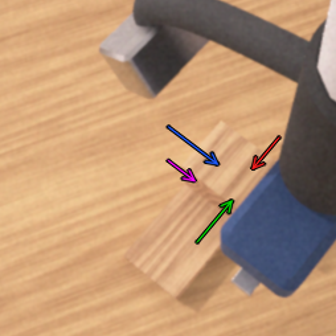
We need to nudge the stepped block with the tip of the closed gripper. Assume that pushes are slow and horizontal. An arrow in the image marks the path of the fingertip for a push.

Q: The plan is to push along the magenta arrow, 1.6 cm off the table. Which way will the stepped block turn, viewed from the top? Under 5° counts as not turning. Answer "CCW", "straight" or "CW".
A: straight
